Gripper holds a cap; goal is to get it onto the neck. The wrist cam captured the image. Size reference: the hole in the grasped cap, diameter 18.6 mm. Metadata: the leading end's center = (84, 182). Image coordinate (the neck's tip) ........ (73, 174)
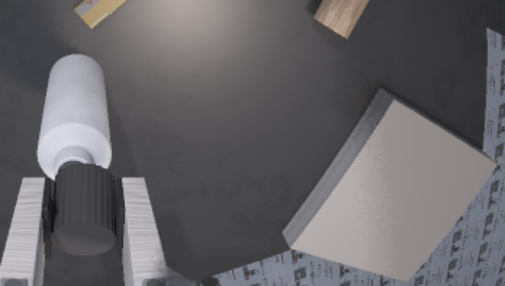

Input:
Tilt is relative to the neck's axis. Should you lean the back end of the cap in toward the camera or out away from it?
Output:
toward

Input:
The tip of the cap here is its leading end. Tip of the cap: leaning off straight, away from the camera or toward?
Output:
Toward

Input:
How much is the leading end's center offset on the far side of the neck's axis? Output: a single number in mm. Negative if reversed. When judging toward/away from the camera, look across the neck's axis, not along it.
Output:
-4.5
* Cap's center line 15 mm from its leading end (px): (83, 214)
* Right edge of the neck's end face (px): (93, 174)
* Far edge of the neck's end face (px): (73, 190)
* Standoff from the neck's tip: 12.5 mm
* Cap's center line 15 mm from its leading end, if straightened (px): (84, 205)
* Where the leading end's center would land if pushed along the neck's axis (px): (84, 165)
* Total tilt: 18.4 deg
